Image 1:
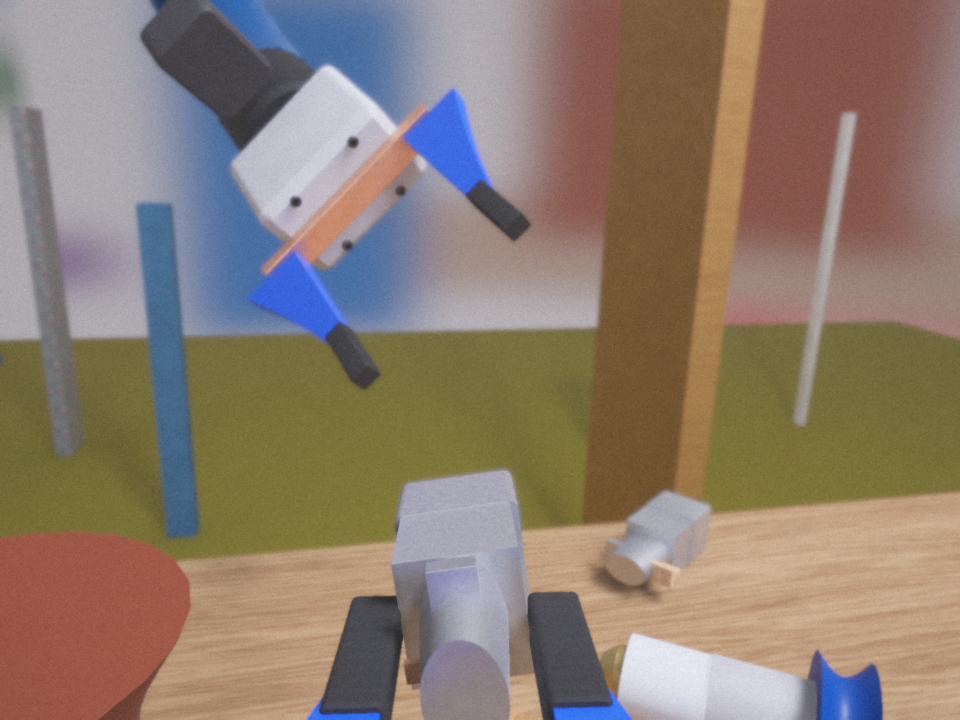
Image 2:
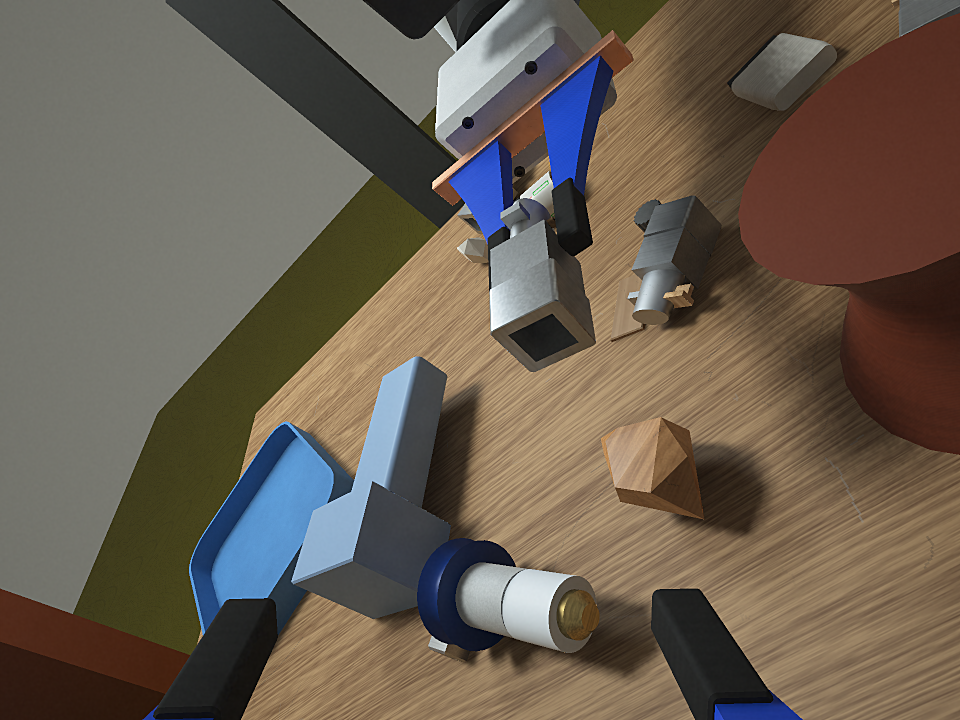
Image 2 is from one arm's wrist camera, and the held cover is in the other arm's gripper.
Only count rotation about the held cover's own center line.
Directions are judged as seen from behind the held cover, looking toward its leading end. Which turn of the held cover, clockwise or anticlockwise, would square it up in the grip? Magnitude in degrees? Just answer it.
clockwise, 7°
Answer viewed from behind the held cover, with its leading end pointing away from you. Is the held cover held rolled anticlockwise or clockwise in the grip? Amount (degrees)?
anticlockwise, 7°
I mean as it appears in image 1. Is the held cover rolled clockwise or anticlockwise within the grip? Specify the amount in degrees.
anticlockwise, 7°
